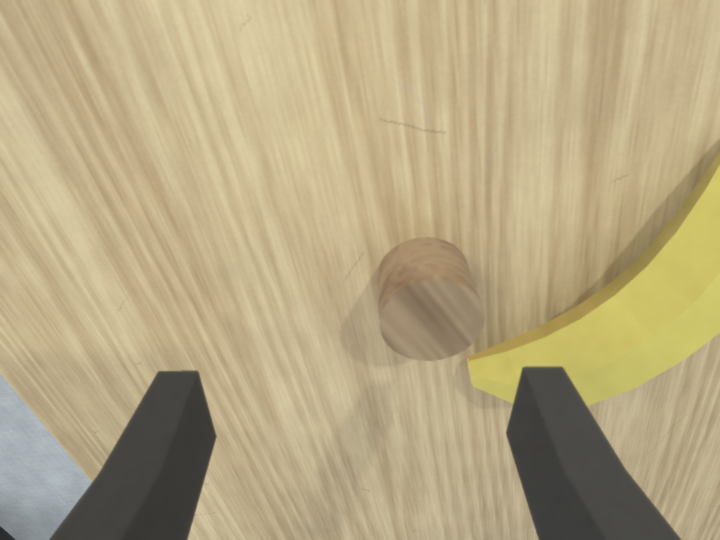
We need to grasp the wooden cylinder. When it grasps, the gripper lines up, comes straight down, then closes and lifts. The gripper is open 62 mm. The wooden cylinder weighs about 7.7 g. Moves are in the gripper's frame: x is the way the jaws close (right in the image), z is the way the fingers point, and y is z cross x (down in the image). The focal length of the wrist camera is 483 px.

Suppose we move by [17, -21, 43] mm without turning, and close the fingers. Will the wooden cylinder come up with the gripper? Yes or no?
No

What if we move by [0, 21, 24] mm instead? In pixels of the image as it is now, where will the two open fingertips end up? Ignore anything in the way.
[244, 387] and [476, 384]

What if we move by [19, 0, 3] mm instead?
[303, 395] and [601, 391]
